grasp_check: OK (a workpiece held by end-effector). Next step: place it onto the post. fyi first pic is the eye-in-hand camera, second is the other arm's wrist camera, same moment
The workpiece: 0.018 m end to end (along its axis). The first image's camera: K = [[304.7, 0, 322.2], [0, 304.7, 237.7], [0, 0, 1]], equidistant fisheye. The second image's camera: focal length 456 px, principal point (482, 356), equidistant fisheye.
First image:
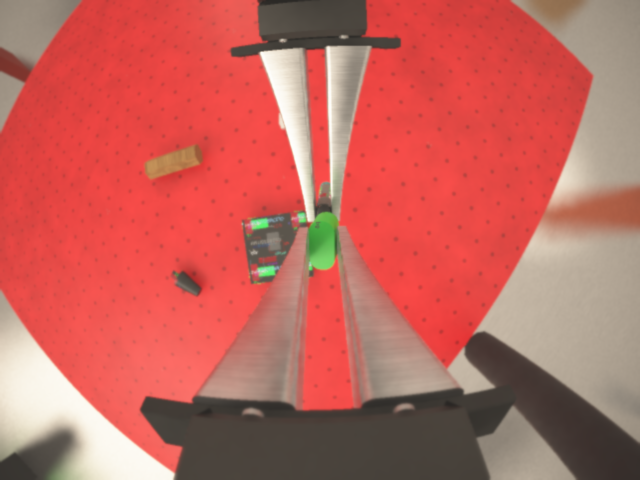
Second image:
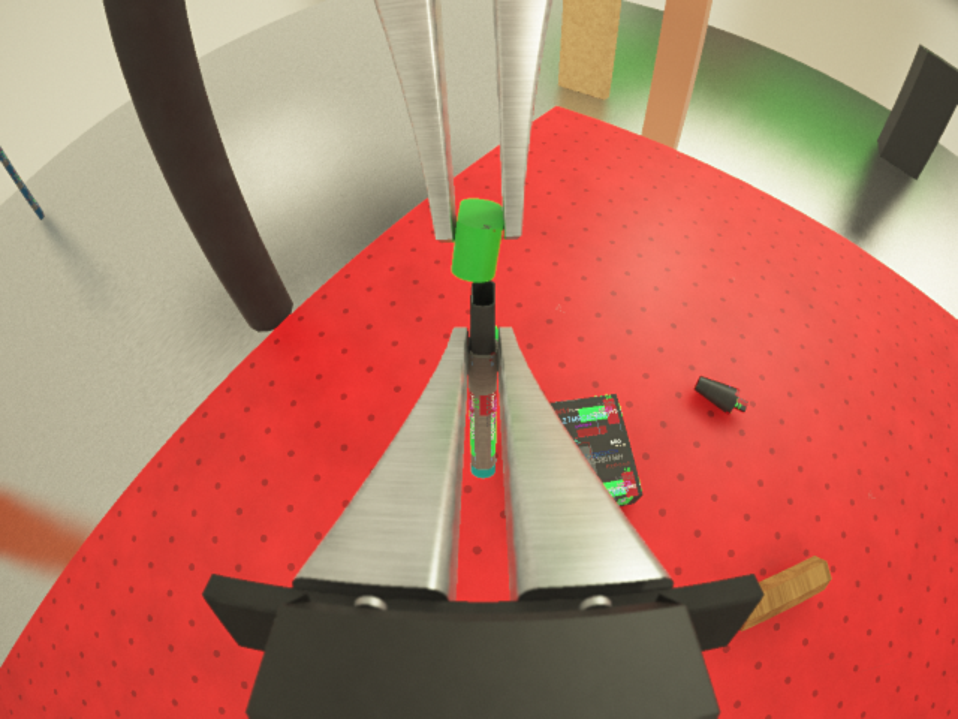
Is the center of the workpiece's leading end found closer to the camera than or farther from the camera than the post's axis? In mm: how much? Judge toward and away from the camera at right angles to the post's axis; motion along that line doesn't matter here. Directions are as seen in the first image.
3 mm closer
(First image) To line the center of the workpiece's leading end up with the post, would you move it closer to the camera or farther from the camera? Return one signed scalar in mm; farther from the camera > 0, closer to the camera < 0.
3
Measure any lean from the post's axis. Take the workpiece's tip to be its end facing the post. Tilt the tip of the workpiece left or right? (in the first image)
Left
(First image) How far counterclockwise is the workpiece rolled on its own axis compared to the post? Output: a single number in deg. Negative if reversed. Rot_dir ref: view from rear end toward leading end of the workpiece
0.3
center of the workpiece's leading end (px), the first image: (327, 234)
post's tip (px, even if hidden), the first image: (323, 231)
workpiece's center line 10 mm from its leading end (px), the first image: (324, 240)
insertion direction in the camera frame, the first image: [0.04, -0.40, 0.91]
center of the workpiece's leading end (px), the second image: (473, 262)
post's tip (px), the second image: (483, 292)
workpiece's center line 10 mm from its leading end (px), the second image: (477, 235)
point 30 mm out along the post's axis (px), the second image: (482, 212)
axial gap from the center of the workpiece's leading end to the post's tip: 13 mm
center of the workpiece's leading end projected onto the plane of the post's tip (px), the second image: (474, 296)
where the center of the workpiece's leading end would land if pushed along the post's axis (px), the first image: (327, 227)
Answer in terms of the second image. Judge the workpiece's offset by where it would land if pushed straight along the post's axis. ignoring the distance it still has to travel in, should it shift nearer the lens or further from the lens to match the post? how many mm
further from the lens, 3 mm
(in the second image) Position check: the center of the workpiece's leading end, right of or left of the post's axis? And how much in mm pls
3 mm left
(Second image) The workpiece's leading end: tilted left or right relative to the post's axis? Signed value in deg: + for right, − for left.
-8.0
